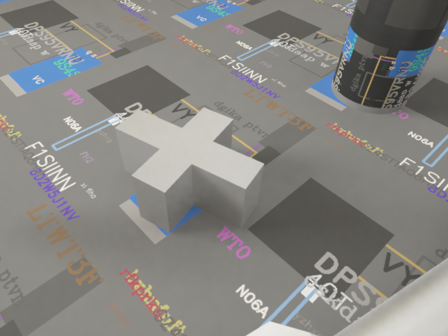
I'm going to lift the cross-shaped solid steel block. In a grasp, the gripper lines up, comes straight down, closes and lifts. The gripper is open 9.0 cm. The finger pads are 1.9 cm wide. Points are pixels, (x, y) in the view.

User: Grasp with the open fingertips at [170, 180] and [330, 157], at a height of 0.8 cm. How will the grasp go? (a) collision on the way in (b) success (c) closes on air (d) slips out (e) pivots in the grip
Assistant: a
